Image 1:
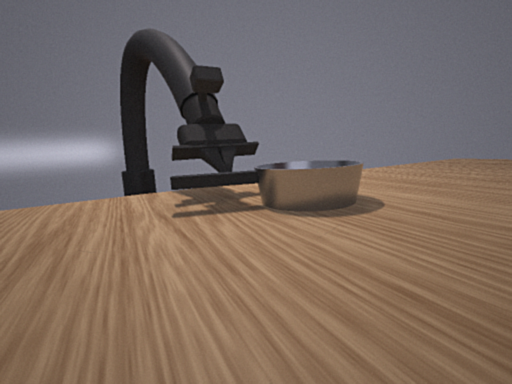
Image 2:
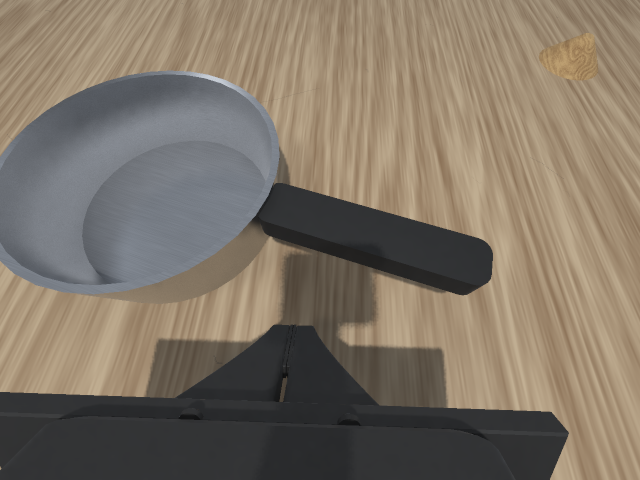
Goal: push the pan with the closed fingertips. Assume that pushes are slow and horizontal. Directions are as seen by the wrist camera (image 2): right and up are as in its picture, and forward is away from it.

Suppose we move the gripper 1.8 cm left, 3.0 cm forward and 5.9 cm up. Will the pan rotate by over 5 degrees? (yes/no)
yes

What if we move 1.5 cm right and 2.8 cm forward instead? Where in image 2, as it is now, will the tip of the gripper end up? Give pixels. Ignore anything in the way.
[329, 311]

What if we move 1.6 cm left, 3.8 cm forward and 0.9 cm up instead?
[269, 289]
